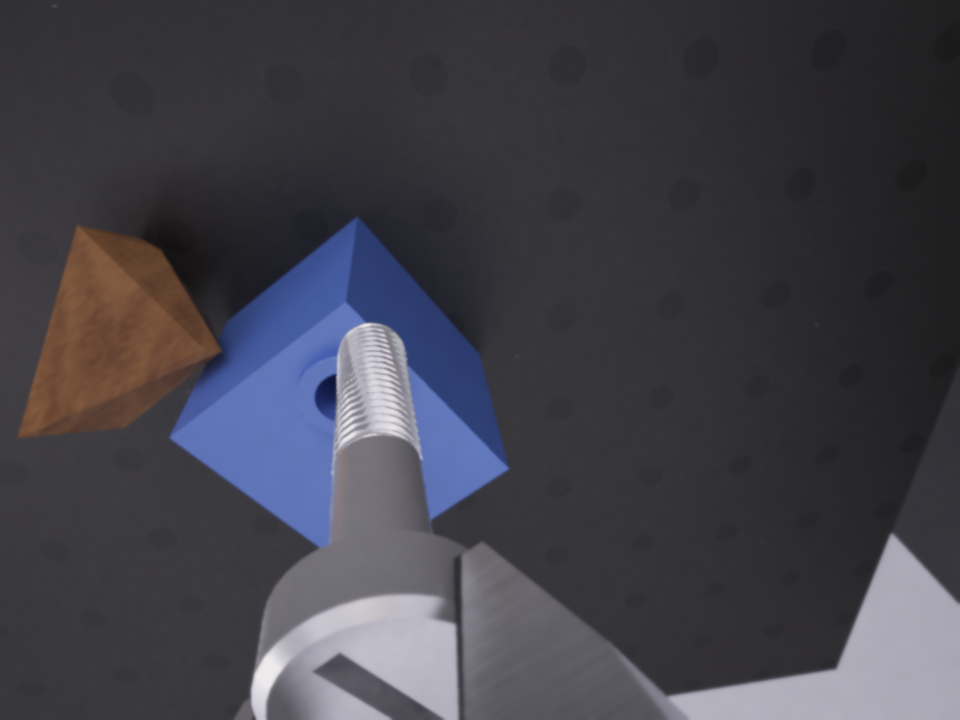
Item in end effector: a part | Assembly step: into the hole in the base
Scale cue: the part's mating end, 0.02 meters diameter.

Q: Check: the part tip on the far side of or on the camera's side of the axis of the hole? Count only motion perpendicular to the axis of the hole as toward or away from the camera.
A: camera's side
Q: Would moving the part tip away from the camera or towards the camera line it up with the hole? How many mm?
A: 31 mm away
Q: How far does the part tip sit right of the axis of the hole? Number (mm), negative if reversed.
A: 7
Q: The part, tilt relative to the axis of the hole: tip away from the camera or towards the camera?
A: away
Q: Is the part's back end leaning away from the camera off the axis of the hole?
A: no
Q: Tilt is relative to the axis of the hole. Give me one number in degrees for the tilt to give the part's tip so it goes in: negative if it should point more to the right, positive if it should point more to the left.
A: -2°
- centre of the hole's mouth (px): (345, 398)
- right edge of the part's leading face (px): (402, 353)
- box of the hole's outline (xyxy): [314, 372, 376, 423]
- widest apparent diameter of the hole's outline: 62 px
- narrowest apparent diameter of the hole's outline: 50 px
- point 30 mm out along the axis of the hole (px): (339, 451)
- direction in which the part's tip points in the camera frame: [-0.18, -0.47, 0.87]
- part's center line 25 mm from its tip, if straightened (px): (370, 396)
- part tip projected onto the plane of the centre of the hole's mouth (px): (373, 321)
